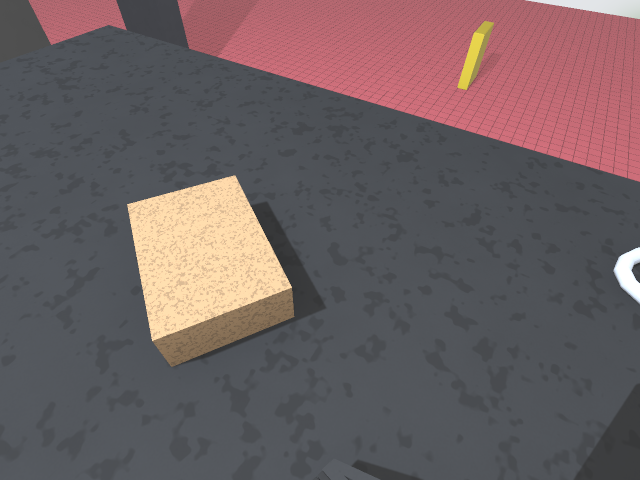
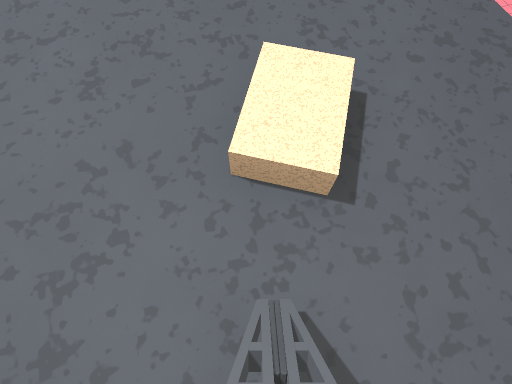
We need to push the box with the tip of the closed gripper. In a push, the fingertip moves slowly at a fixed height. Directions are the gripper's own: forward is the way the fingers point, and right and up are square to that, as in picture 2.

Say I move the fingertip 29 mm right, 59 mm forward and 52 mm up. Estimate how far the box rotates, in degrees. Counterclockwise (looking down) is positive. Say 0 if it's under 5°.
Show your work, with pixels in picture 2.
The push goes from (273, 307) to (324, 153).
In picture 2, it goes mostly up.
The center of mass is at (294, 115).
The push's line passes right of the center of mass.
Pushing up, right of the center of mass, turns it counterclockwise.
Answer: 17

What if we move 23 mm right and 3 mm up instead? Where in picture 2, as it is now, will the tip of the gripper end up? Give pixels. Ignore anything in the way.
(325, 303)
